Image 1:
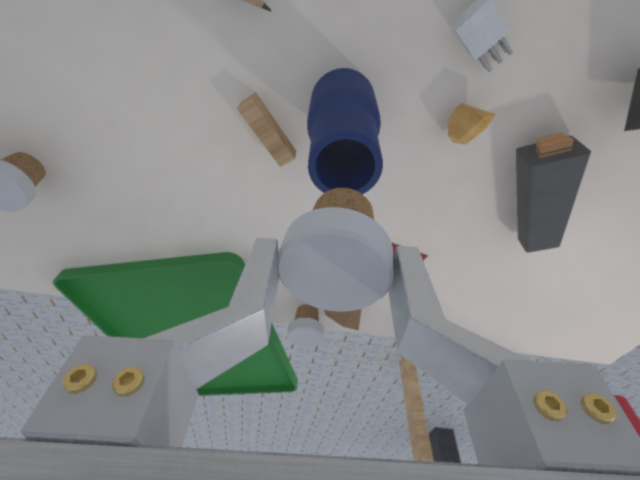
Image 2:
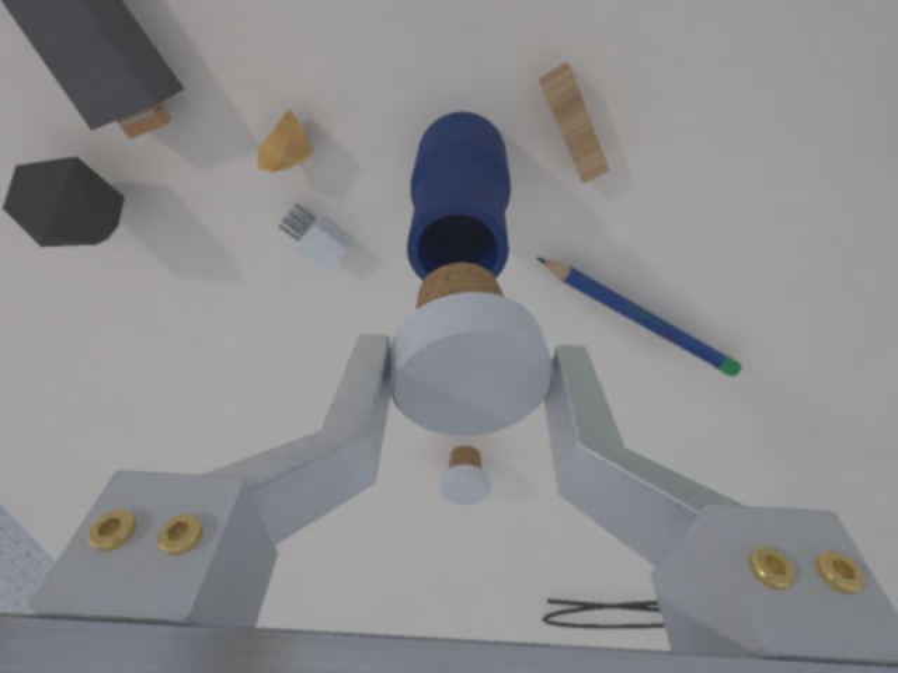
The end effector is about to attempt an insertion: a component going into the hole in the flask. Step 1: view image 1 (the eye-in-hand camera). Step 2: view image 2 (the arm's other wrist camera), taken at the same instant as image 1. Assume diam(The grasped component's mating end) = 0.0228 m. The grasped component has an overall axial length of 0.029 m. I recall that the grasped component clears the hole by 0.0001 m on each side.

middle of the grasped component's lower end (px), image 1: [343, 213]
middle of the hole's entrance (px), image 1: [345, 167]
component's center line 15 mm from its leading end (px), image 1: [338, 242]
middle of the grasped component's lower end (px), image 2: [459, 298]
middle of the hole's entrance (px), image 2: [457, 251]
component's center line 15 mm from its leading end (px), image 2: [465, 340]
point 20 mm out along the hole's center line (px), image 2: [455, 293]
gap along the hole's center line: 25.8 mm
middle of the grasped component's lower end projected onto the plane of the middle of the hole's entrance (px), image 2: [461, 242]
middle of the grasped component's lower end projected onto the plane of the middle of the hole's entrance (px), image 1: [342, 174]
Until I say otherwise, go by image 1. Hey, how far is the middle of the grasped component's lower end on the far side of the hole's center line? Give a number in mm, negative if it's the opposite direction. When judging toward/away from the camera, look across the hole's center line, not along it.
2.8
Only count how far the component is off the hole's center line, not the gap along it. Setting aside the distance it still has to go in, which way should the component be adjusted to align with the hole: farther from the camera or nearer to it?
Nearer
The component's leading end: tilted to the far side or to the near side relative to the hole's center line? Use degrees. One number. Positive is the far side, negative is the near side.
1
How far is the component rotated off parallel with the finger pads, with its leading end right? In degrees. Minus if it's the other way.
6
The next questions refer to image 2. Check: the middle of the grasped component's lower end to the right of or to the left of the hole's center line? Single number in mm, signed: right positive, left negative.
0.9
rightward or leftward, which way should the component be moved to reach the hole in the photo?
leftward
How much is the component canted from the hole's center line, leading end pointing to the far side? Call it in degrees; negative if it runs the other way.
0
